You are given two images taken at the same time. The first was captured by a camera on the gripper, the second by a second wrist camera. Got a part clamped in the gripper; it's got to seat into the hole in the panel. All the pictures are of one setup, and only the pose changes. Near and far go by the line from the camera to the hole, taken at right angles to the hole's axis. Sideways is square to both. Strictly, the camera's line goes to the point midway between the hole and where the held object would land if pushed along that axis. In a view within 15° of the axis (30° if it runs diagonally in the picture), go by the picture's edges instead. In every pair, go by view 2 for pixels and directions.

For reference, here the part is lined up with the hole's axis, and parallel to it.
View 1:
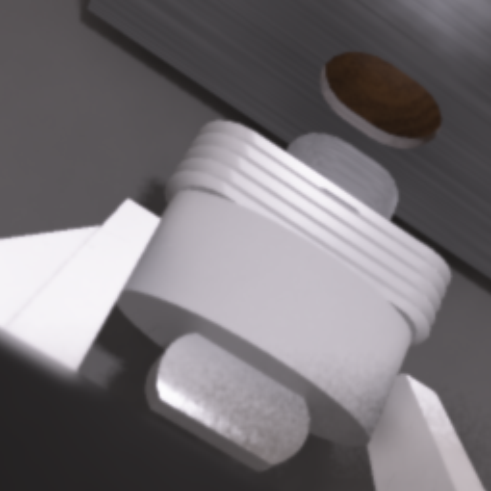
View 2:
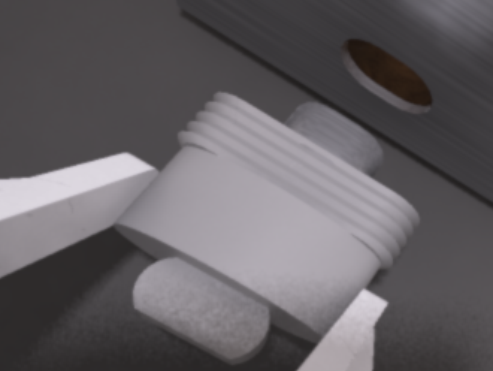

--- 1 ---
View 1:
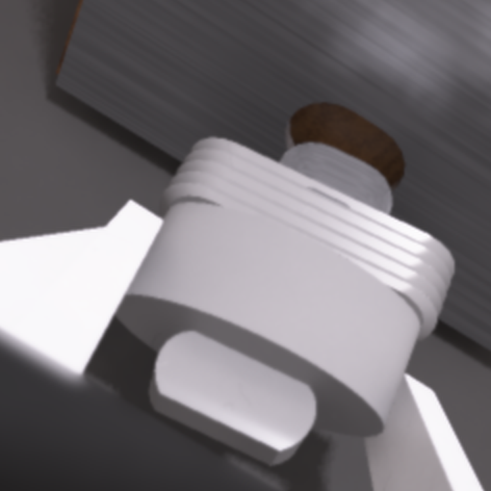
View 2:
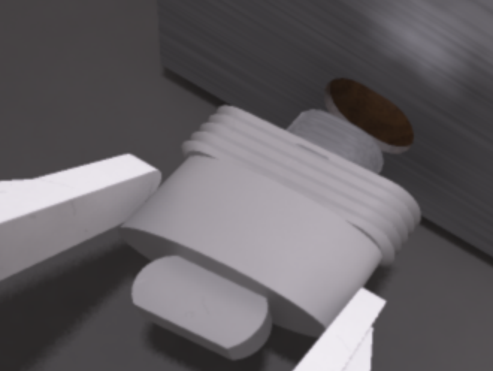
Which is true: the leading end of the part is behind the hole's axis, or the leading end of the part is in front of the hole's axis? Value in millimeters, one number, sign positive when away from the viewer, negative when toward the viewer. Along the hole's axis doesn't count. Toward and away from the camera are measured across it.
-4

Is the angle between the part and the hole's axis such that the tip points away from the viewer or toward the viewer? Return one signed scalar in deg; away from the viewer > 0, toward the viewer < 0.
-5

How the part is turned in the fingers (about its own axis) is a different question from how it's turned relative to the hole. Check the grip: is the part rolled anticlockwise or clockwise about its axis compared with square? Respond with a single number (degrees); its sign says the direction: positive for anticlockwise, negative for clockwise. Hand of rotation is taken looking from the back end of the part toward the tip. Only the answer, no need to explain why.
12

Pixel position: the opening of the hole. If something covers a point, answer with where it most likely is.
[368, 117]

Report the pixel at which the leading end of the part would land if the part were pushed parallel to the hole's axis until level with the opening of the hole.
[373, 105]

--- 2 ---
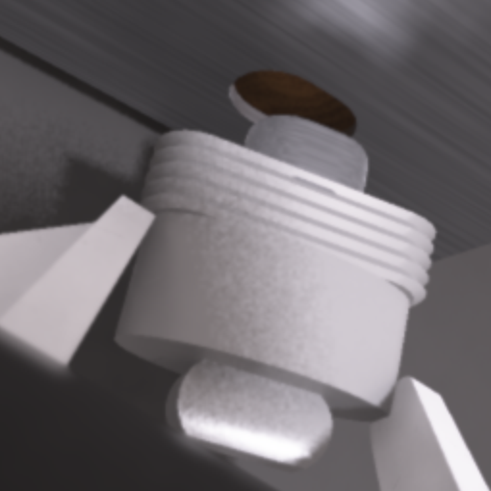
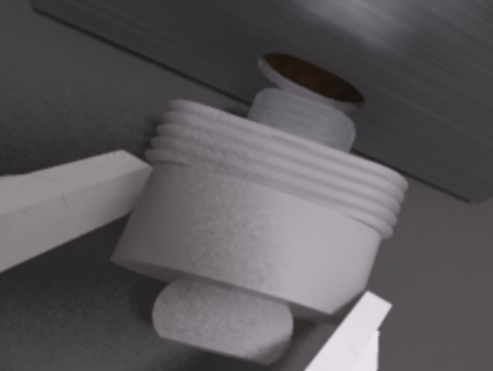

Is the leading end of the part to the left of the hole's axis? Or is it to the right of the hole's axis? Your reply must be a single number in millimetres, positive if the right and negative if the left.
1

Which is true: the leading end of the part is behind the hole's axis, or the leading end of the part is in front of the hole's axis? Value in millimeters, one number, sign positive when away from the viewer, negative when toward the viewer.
-6

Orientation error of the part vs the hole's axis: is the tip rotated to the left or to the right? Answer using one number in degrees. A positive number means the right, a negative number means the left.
0

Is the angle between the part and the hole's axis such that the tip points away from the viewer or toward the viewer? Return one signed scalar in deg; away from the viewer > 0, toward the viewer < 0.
0

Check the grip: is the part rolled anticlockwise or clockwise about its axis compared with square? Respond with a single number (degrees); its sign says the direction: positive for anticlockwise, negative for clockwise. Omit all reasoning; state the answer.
-1

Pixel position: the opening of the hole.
[312, 84]

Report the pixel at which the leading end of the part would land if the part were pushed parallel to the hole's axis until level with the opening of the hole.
[323, 73]

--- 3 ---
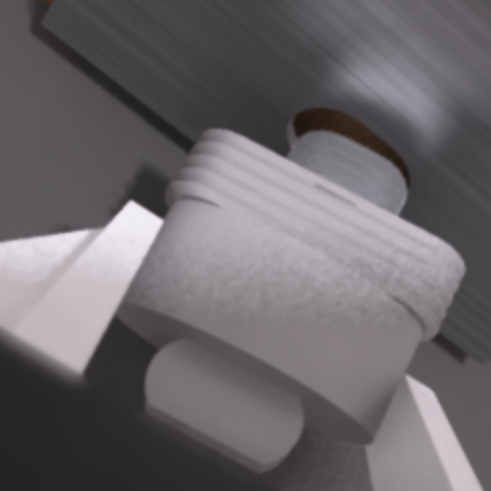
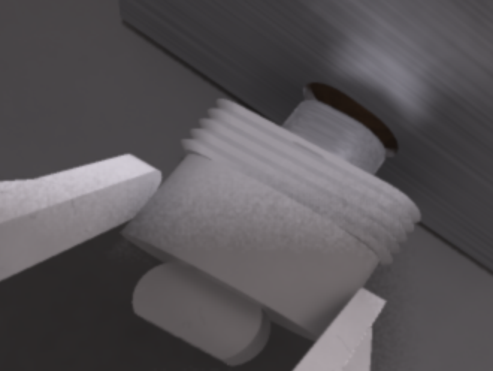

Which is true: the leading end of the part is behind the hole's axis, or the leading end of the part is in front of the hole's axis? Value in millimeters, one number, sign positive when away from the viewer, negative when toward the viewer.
-3

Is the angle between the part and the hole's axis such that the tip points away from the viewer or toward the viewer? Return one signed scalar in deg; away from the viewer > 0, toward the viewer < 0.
-5

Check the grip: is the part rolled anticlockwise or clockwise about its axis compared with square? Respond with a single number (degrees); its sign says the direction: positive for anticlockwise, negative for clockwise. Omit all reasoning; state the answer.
12

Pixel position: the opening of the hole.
[351, 121]

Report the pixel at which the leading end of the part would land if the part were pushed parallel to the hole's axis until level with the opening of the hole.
[355, 115]
